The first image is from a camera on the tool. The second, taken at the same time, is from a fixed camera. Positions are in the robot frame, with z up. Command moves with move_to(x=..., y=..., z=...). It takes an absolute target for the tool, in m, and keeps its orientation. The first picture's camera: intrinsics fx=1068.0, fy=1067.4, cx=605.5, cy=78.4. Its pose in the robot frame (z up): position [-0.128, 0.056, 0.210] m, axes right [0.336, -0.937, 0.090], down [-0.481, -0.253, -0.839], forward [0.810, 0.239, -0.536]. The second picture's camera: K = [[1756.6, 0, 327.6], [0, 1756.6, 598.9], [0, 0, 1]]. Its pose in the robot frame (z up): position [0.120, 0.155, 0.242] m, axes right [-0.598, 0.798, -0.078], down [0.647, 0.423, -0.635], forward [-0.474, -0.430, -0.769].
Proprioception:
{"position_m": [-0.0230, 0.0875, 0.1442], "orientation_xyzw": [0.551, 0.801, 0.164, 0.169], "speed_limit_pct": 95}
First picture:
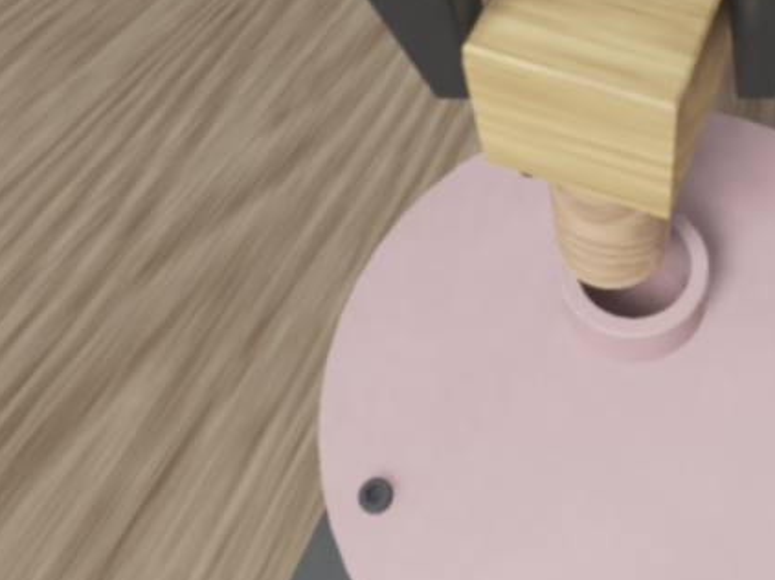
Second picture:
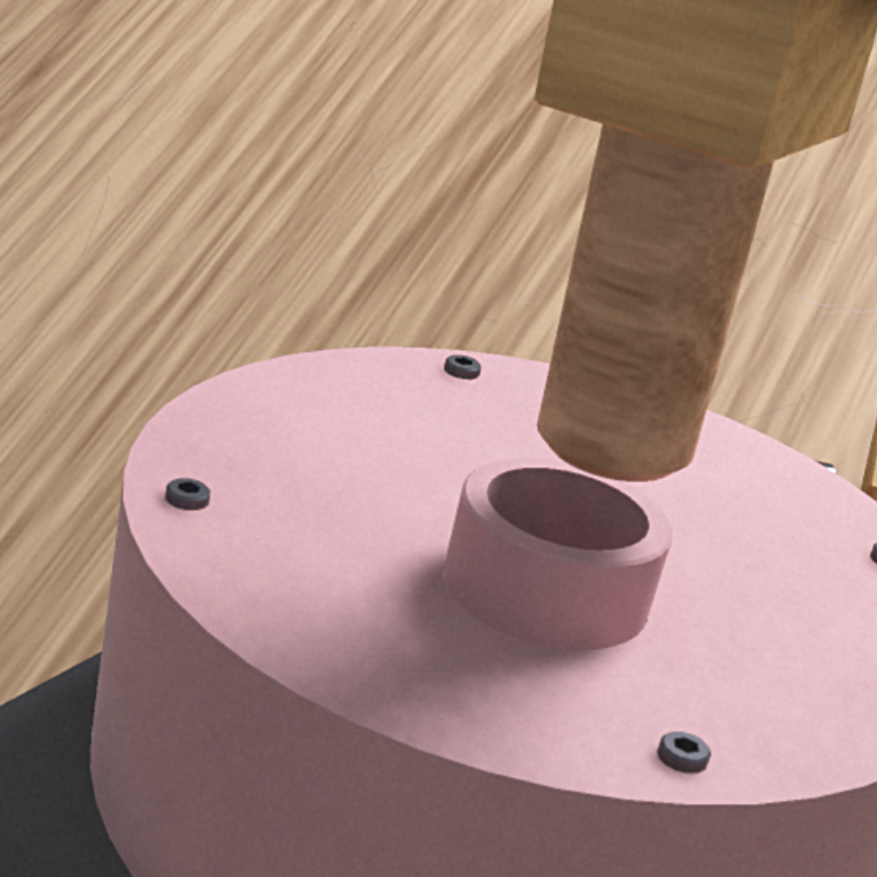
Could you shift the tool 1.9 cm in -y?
move_to(x=-0.0230, y=0.0685, z=0.1442)

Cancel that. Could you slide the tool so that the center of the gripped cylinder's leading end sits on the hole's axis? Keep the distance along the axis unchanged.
move_to(x=-0.0223, y=0.0845, z=0.1445)
